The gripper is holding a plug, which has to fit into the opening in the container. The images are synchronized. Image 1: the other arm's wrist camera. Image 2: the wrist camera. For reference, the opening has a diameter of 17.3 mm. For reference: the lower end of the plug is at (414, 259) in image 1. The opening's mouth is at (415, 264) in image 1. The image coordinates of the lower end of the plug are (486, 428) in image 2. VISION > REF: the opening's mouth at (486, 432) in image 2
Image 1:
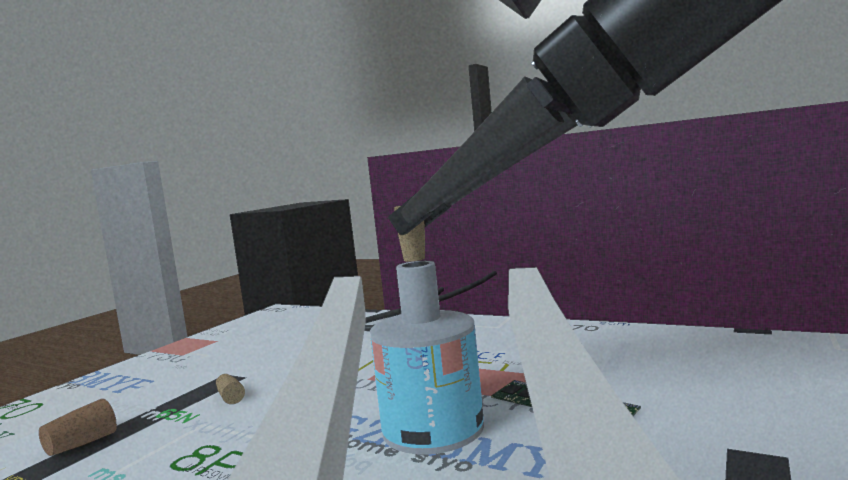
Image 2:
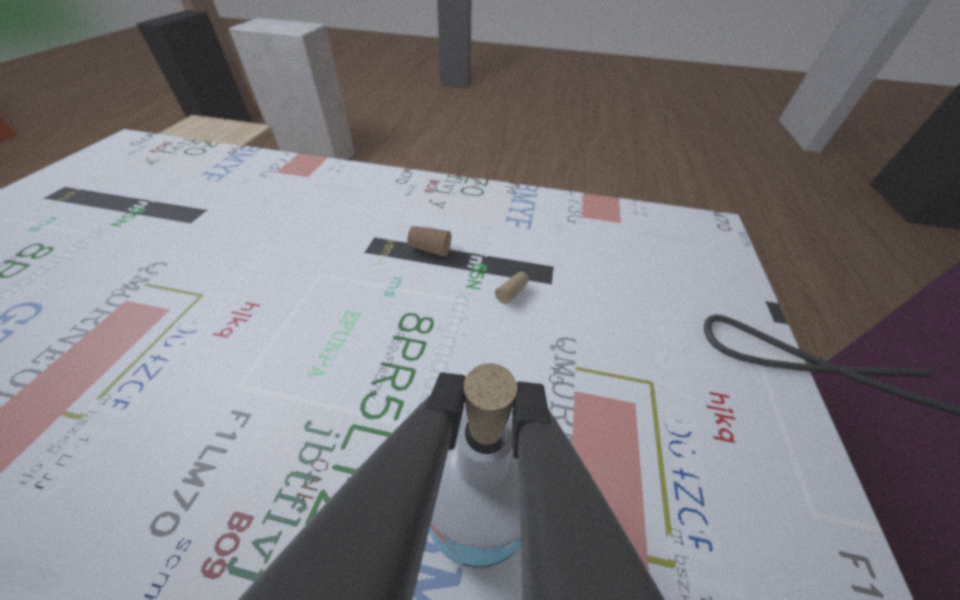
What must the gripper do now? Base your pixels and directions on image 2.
It's lined up and straight, so push it straight in.
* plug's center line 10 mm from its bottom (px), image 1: (412, 243)
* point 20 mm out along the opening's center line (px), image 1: (412, 232)
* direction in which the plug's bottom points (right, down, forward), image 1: [0.11, 0.98, 0.14]
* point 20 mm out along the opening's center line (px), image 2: (488, 409)
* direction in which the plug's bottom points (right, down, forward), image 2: [-0.03, 0.68, 0.73]
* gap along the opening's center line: 0.003 m
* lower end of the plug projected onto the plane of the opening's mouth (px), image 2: (486, 431)
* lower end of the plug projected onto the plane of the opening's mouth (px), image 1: (415, 264)
